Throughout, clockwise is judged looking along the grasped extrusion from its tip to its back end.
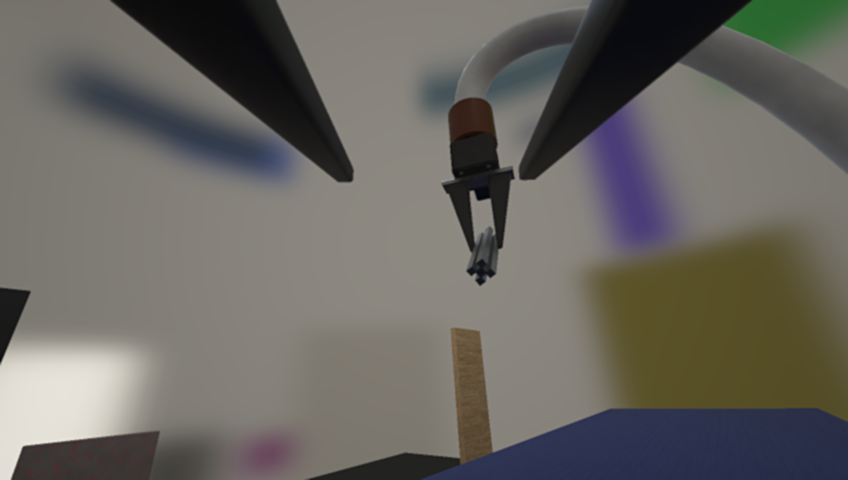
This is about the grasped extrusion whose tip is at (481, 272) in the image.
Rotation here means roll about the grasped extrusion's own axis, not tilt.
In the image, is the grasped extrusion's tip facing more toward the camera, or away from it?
toward
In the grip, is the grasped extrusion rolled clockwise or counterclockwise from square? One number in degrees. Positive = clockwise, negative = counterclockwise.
-30
